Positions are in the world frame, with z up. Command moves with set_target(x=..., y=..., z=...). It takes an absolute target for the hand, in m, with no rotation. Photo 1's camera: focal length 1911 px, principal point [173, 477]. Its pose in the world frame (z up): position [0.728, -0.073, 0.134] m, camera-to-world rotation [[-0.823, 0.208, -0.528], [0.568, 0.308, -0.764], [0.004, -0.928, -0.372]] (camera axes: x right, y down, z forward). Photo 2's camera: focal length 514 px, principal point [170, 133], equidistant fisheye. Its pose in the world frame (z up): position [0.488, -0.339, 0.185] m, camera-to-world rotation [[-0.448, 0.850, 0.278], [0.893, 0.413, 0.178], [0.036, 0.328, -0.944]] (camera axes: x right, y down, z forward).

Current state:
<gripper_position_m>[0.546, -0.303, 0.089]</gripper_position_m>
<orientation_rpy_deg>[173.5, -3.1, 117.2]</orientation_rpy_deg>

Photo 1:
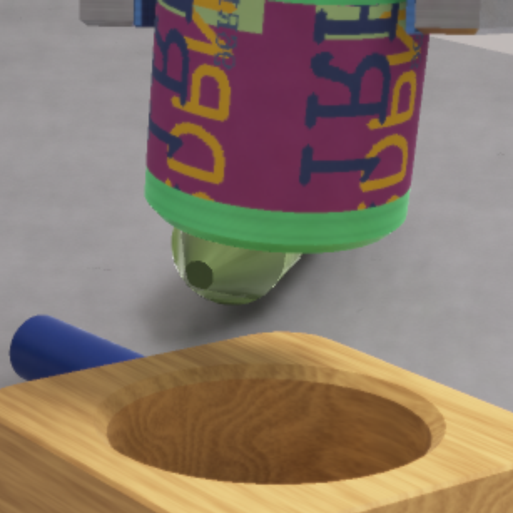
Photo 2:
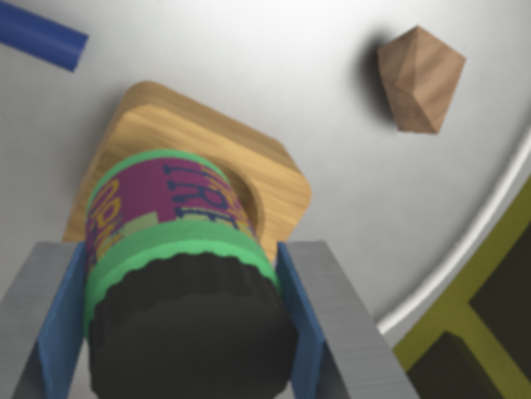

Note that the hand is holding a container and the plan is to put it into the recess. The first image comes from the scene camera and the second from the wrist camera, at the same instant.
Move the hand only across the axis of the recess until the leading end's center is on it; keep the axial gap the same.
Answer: set_target(x=0.559, y=-0.286, z=0.089)
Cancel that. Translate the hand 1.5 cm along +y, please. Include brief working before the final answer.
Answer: Now at [0.546, -0.303, 0.089]
Move by [0.000, 0.015, 0.000]
x: 0.546 + 0.000 = 0.546
y: -0.303 + 0.015 = -0.288
z: 0.089 + 0.000 = 0.089
Answer: set_target(x=0.546, y=-0.288, z=0.089)
